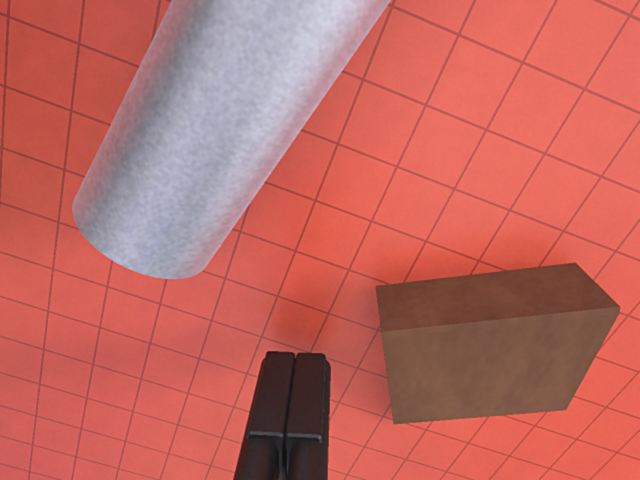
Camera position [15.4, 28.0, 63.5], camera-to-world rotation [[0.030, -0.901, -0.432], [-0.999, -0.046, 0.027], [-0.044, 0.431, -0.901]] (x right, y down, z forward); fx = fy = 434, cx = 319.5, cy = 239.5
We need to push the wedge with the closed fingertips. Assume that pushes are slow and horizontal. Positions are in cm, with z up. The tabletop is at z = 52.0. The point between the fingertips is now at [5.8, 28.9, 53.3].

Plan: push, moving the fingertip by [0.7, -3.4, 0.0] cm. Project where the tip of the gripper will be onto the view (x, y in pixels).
[410, 365]

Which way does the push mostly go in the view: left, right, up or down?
right

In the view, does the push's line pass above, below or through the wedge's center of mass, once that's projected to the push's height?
Through it

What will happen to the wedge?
It slides along with almost no turn.

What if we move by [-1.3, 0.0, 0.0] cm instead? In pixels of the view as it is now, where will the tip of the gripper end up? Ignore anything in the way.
[295, 407]

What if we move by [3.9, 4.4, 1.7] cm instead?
[103, 290]

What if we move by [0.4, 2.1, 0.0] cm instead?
[226, 362]

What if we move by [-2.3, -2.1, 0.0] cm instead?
[358, 434]
